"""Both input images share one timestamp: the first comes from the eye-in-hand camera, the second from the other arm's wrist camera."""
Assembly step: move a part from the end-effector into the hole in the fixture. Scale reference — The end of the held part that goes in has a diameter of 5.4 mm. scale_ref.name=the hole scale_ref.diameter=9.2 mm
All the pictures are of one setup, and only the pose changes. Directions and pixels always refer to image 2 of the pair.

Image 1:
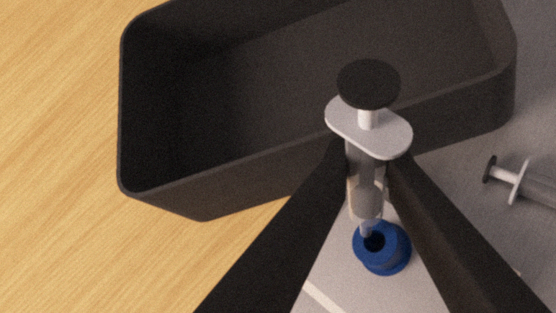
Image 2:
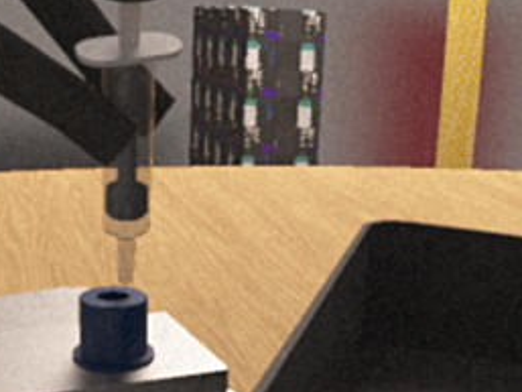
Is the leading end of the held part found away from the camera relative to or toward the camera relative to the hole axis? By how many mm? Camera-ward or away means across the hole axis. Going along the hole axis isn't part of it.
0 mm
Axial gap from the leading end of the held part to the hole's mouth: 4 mm

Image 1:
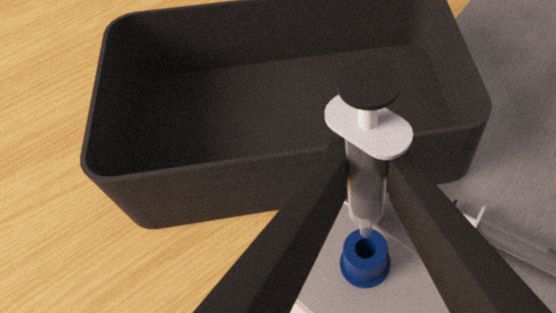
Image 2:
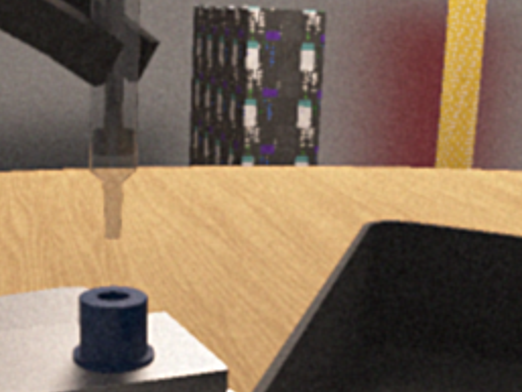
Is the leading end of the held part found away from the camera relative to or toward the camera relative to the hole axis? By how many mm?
0 mm
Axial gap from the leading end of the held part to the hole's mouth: 16 mm
